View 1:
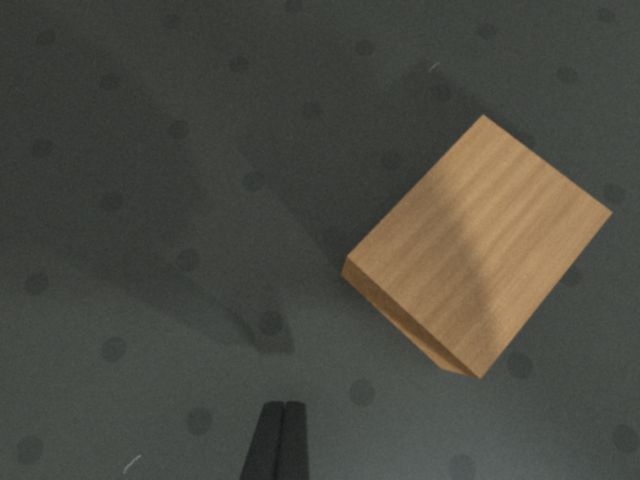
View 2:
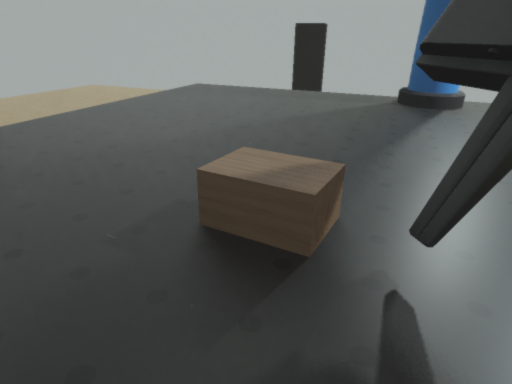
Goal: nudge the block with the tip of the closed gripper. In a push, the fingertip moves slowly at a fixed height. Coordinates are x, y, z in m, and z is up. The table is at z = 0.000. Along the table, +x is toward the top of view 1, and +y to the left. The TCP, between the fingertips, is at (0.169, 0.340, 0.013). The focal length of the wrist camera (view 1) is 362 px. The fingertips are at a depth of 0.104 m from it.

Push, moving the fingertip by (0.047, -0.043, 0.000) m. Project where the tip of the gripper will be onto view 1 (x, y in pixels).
(421, 246)

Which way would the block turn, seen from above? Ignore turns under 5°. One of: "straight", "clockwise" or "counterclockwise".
clockwise

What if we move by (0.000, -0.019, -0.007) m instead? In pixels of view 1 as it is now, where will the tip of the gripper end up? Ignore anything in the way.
(350, 401)
